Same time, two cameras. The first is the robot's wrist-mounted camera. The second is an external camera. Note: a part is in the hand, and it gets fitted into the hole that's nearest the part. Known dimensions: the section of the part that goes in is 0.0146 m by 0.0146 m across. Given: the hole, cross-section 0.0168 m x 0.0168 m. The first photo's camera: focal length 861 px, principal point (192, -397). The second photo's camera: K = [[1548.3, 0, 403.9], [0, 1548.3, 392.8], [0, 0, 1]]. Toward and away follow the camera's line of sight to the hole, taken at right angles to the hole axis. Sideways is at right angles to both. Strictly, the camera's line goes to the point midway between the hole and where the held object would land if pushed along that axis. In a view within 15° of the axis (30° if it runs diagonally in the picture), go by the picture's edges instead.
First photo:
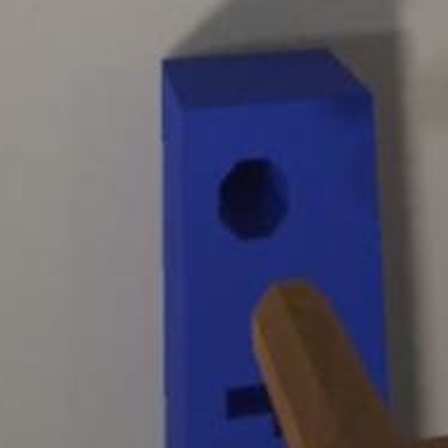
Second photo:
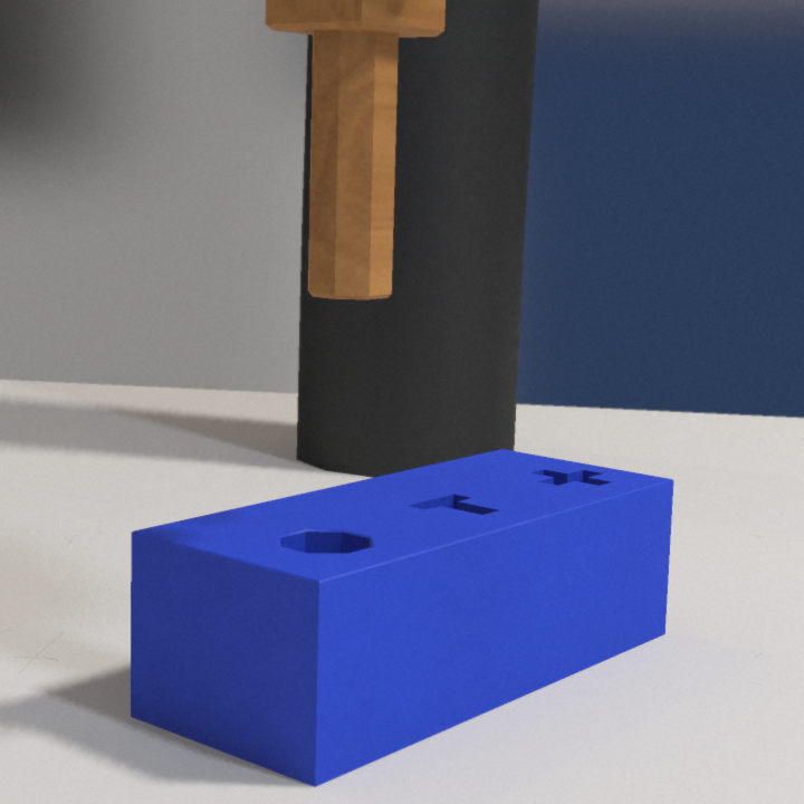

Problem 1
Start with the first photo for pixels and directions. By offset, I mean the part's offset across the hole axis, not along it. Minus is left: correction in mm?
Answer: 3.9 mm
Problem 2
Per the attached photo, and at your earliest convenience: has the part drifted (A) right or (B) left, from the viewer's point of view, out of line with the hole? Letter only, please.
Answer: B
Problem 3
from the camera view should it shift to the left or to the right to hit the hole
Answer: to the right
